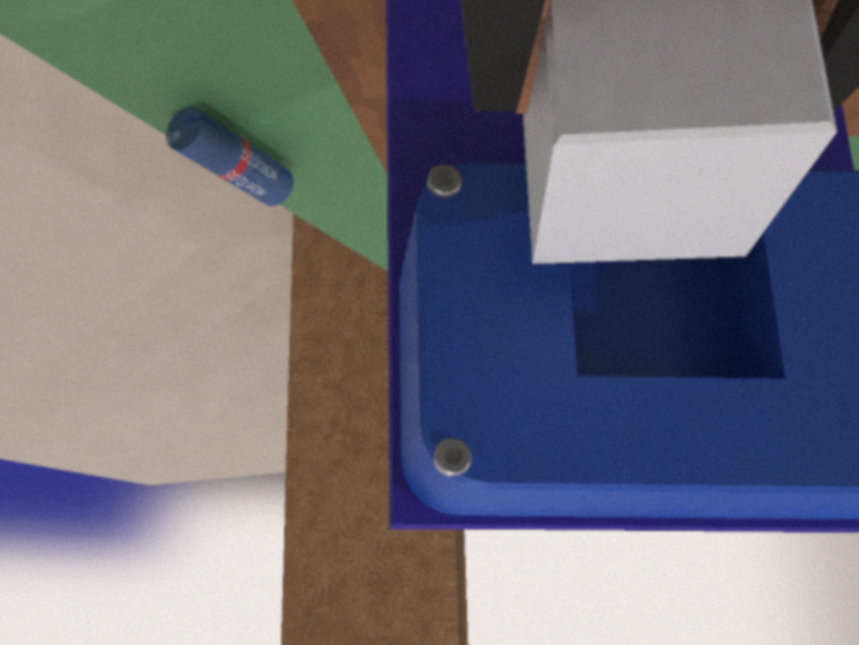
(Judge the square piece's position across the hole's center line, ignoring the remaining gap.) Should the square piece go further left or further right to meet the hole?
right
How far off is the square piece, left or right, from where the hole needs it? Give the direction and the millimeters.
11 mm left
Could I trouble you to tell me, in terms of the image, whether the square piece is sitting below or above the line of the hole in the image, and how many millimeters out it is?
Above, 15 mm
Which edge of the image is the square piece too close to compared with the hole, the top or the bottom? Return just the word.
top
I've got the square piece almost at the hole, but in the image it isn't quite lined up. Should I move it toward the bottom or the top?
bottom
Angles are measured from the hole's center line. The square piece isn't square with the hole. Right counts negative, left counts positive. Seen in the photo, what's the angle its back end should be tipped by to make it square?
-8°
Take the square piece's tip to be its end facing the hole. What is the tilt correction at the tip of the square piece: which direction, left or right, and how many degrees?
Left, 8°
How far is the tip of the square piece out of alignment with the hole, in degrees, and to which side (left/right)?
8 degrees, right
